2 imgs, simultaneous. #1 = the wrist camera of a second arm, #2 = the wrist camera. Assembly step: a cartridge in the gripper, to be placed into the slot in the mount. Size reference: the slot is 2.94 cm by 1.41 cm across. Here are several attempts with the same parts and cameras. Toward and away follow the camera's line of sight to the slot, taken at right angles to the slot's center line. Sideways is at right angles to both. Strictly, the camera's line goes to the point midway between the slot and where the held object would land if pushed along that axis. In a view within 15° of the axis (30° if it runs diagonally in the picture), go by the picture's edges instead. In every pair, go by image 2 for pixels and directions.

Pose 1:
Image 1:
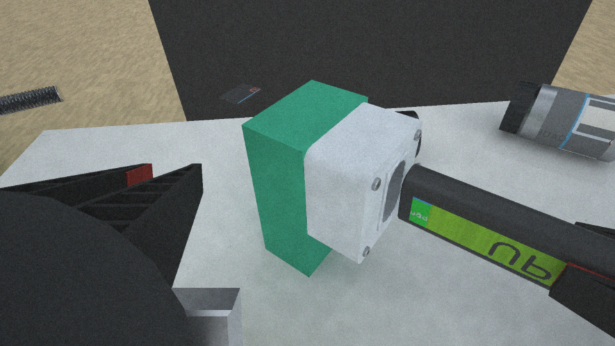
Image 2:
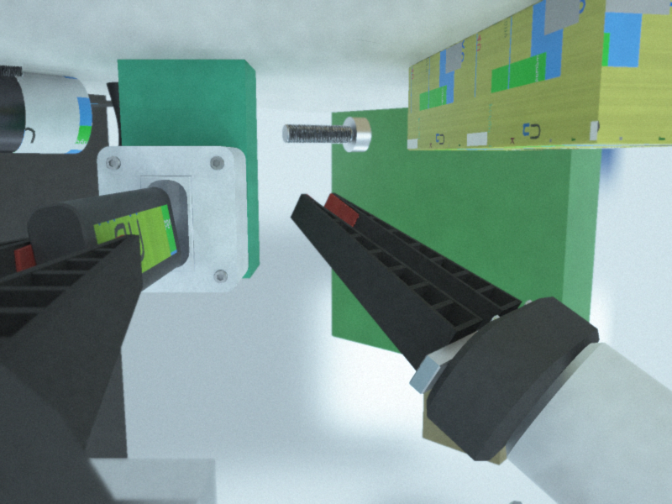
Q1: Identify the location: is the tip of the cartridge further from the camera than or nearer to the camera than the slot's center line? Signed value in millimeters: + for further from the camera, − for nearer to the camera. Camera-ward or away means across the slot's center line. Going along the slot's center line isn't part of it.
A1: 2
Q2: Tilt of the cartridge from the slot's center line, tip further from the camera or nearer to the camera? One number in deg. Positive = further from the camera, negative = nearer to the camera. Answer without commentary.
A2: 0
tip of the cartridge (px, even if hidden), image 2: (157, 229)
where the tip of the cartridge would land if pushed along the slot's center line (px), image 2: (161, 228)

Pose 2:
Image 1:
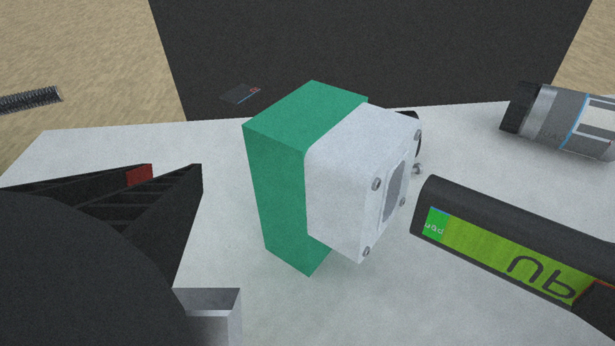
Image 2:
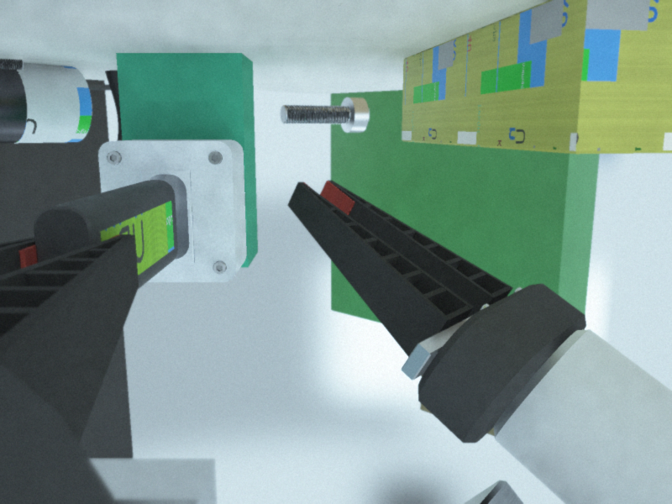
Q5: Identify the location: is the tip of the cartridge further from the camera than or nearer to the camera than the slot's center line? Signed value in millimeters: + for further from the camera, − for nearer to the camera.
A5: 0
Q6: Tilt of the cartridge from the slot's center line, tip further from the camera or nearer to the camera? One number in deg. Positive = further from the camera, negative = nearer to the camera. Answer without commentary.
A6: 0
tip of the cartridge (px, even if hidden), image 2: (158, 222)
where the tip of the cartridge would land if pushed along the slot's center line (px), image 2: (167, 217)
